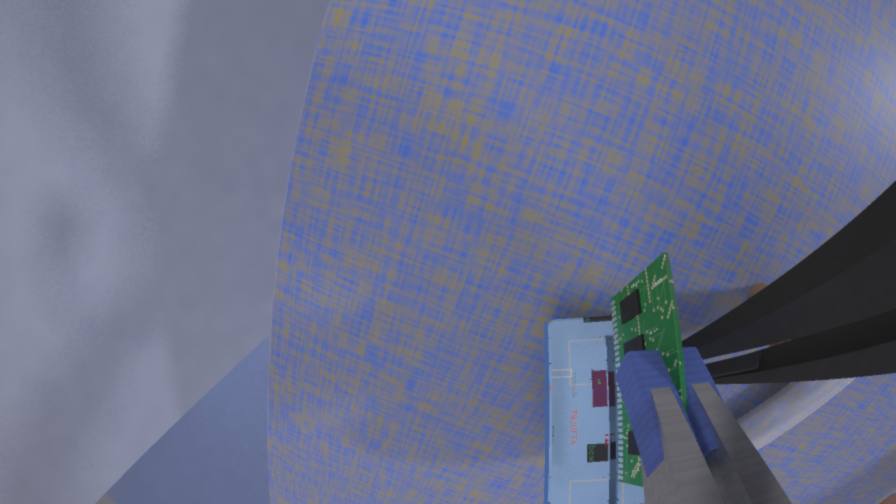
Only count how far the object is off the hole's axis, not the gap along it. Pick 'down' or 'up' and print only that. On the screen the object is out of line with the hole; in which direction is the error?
up
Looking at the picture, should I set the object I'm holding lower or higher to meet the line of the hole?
lower
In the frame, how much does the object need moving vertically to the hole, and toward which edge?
12 mm, toward the bottom edge
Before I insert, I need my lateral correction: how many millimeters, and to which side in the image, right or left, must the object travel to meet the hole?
1 mm, left
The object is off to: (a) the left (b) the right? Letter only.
b
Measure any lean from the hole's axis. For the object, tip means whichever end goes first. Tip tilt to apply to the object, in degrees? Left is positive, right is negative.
-16°
